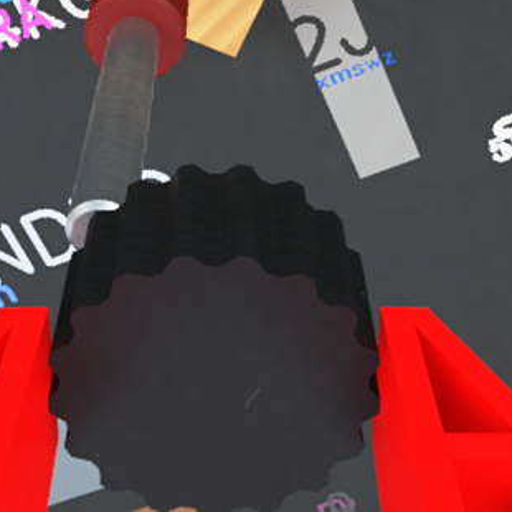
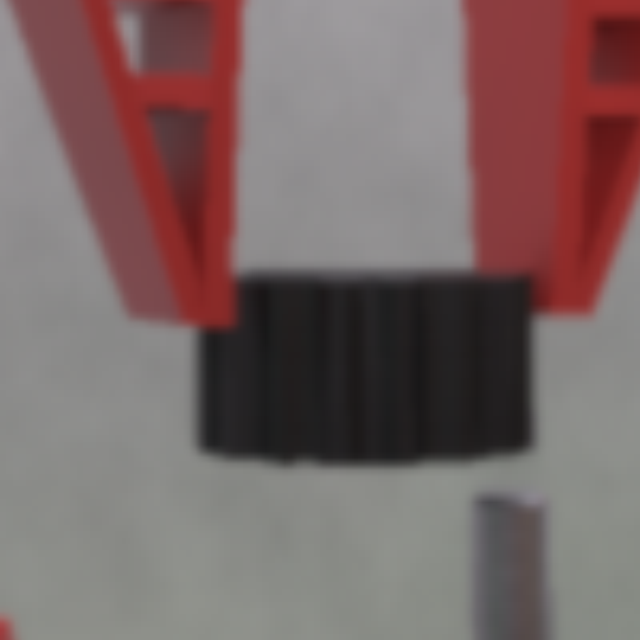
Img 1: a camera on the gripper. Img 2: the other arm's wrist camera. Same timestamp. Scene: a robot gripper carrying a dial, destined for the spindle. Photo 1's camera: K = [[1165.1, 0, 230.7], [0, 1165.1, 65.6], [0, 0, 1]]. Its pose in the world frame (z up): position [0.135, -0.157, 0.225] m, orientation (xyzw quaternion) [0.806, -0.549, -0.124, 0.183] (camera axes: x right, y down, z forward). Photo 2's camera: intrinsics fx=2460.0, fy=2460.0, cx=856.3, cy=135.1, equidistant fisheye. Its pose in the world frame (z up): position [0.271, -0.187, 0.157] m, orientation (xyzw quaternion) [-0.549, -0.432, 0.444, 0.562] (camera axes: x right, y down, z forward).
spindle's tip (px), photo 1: (99, 233)
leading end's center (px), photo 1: (215, 291)
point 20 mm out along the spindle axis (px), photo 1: (73, 376)
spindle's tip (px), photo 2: (510, 493)
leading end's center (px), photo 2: (366, 448)
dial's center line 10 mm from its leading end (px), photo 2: (365, 324)
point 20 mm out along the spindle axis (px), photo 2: (508, 246)
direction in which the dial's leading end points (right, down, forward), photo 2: [0.00, 1.00, -0.02]
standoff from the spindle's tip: 4 mm
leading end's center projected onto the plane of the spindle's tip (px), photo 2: (367, 495)
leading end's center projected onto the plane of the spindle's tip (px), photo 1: (216, 267)
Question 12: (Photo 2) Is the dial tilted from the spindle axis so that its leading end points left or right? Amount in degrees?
0.0°
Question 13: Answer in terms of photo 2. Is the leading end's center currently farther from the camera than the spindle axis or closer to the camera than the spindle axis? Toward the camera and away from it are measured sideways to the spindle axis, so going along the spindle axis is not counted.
closer
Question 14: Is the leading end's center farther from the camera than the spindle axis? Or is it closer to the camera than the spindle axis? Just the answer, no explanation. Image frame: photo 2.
closer
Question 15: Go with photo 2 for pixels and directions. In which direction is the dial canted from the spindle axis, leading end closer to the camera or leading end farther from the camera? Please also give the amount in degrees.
farther, 0.2°
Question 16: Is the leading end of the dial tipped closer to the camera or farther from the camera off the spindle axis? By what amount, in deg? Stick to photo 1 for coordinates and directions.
farther, 0.2°
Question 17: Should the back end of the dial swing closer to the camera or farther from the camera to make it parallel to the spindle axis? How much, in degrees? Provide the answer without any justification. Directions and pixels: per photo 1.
farther, 0.2°
